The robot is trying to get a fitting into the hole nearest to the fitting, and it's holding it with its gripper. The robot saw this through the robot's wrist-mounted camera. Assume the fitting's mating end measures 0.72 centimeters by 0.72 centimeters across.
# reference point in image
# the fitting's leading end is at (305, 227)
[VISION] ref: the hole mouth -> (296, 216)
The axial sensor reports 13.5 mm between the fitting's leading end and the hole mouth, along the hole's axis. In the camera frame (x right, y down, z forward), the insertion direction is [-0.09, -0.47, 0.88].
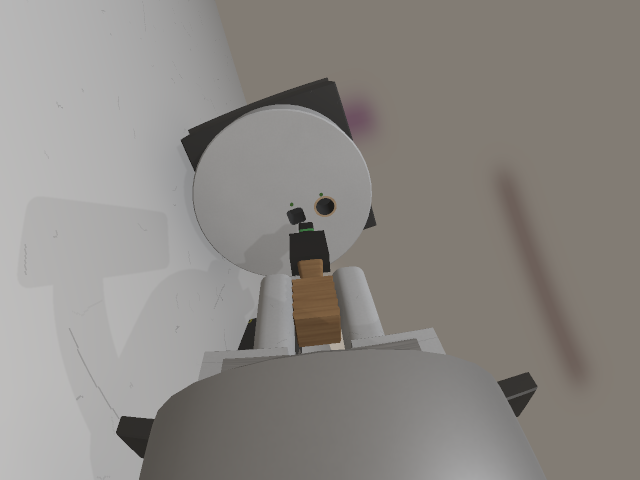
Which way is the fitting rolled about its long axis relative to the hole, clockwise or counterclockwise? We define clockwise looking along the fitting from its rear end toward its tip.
Clockwise
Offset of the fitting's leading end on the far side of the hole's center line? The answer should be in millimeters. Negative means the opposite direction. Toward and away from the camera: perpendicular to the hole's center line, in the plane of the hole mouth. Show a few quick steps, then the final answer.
Tip at (305, 227), hole at (296, 216)
Gap along the axis ≈ 13.5 mm
Pushed straight in, it lands at (304, 216)
Its miss has a component of 1.1 px away from the camera
Scale that way ≈ 1.7 px/mm
Offset = 1.1 / 1.7 = 0.6 mm
Final answer: 0.6
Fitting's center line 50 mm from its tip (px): (312, 287)
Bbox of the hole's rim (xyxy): [286, 207, 306, 225]
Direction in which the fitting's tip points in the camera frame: [-0.09, -0.47, 0.88]
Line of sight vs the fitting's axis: 26 degrees
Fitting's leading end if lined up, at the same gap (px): (296, 227)
